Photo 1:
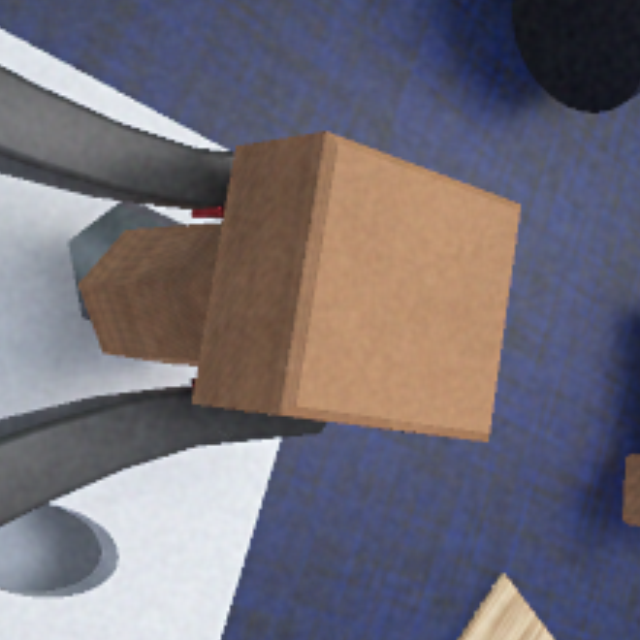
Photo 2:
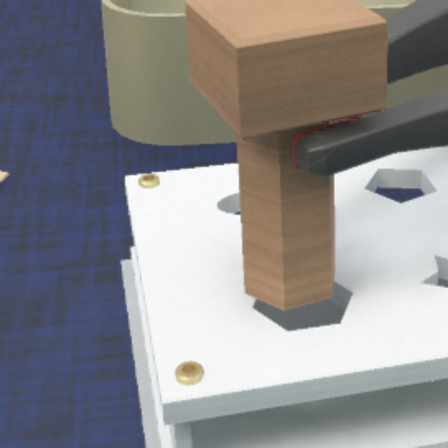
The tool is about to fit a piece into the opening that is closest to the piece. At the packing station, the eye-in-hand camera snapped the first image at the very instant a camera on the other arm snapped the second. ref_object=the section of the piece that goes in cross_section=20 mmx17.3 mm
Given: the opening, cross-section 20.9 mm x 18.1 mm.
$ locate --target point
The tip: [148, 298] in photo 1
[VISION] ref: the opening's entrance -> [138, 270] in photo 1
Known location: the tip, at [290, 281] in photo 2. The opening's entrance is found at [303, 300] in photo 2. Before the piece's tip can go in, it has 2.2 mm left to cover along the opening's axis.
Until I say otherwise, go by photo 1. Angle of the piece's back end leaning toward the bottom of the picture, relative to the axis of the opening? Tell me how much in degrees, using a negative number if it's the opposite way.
1.8
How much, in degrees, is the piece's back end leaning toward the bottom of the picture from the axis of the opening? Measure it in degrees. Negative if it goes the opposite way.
1.8
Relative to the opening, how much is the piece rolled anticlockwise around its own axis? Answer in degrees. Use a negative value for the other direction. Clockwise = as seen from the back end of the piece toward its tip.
10.0
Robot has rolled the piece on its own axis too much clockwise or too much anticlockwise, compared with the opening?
anticlockwise
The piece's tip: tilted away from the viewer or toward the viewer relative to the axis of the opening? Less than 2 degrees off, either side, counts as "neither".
neither
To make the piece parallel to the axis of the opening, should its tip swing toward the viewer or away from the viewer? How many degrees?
away, 0.2 degrees
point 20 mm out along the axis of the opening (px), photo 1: [212, 263]
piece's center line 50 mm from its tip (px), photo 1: [370, 298]
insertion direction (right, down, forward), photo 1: [-0.75, 0.02, 0.66]
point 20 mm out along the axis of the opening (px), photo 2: [303, 213]
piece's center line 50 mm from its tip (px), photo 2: [283, 48]
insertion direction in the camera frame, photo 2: [0.00, 0.92, 0.40]
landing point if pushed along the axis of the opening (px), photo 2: [290, 290]
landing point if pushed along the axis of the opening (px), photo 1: [140, 298]
